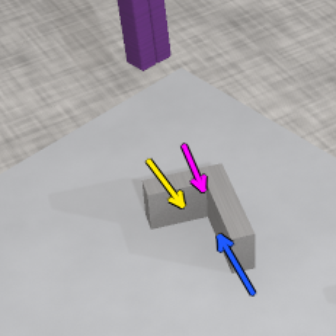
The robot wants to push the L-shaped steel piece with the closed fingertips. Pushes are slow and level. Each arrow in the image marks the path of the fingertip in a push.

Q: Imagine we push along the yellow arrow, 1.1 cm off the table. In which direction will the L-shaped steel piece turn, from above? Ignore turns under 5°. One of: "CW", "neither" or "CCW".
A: CCW
